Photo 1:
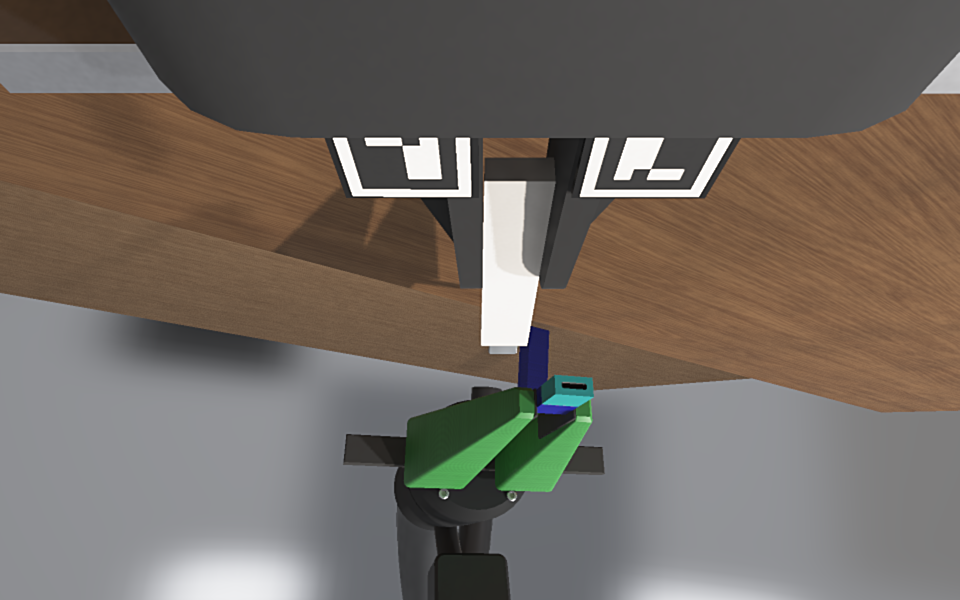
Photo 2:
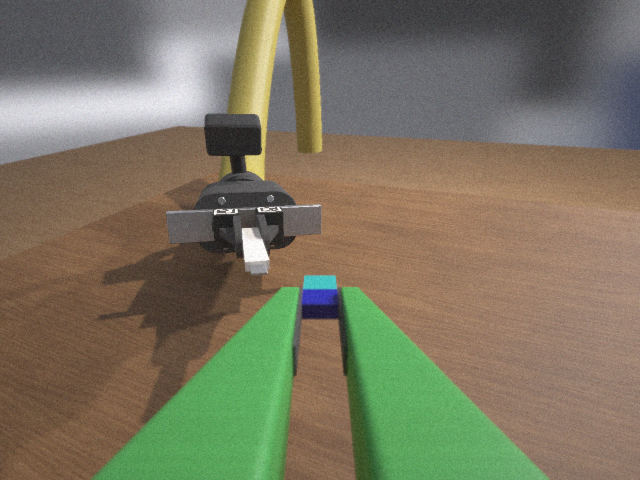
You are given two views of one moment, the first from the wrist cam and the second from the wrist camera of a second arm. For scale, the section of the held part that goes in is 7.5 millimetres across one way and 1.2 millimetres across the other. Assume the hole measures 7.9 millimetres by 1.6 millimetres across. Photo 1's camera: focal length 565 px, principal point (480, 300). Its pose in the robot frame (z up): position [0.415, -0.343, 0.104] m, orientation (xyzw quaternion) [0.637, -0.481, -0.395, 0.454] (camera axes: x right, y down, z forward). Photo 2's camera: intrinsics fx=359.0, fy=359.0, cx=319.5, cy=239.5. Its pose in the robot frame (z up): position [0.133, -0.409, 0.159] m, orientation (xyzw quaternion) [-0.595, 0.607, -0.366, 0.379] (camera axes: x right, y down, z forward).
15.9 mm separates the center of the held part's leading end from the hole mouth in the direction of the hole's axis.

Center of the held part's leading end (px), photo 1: (502, 351)
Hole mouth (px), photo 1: (574, 385)
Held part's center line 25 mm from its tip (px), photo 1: (506, 314)
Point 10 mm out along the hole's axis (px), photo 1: (587, 376)
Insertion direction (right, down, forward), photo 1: [-0.23, 0.40, 0.88]
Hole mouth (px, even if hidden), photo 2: (319, 282)
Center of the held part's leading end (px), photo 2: (259, 274)
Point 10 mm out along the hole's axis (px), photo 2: (319, 272)
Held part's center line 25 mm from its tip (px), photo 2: (255, 256)
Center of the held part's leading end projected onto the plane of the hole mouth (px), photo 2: (253, 289)
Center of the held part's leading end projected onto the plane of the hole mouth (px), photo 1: (488, 369)
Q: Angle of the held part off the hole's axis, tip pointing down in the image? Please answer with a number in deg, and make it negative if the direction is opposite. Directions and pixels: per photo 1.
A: 1
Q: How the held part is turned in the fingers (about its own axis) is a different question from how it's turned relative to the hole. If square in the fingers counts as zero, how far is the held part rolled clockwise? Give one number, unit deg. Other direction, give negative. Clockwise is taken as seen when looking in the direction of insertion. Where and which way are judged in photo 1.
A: 0
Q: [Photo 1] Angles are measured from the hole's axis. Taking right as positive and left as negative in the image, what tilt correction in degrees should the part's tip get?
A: -14°
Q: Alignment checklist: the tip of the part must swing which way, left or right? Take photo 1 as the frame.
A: left
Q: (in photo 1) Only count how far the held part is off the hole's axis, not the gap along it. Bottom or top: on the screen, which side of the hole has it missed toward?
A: top
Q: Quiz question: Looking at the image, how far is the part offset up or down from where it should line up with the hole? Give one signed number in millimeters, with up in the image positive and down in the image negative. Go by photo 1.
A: +3.3 mm
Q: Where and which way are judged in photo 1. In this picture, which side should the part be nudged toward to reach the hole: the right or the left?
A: It should be nudged toward the right.
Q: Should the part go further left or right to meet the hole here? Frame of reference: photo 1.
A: right
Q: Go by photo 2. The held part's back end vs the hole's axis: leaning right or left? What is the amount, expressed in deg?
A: 13° left
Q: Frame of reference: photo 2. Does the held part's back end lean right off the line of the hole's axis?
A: No
